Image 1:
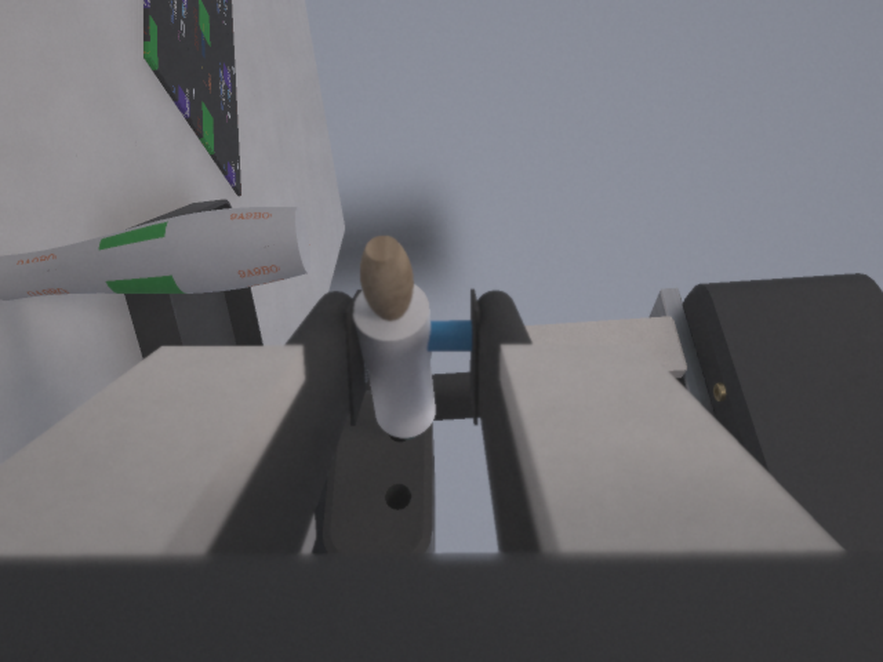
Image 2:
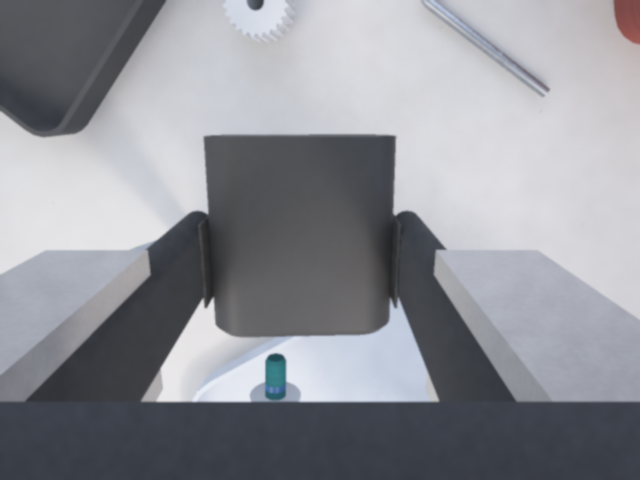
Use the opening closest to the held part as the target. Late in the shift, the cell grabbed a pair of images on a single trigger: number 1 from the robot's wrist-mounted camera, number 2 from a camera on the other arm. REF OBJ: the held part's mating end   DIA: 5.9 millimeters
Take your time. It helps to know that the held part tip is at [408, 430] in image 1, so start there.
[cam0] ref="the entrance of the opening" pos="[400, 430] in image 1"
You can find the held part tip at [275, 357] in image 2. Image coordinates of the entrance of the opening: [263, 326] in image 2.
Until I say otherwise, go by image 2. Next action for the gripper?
Shift the held part 3 mm left and 3 mm farther from the camera. Then push it straight in.
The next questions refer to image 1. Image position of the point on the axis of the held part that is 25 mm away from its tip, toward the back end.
[401, 382]
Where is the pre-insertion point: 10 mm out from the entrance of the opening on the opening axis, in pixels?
[397, 414]
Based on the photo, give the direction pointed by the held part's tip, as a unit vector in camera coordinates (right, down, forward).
[0.01, 0.56, 0.83]
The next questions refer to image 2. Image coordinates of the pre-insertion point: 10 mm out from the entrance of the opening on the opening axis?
[264, 359]
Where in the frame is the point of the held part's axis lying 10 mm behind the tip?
[275, 389]
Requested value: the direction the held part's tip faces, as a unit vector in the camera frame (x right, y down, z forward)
[0.03, -0.97, -0.25]
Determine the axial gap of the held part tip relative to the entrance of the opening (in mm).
8
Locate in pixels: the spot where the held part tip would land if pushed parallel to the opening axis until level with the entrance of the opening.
[275, 330]
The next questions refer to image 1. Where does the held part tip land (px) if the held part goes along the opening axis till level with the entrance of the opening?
[409, 442]
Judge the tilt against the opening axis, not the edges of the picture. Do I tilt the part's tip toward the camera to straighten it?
No.
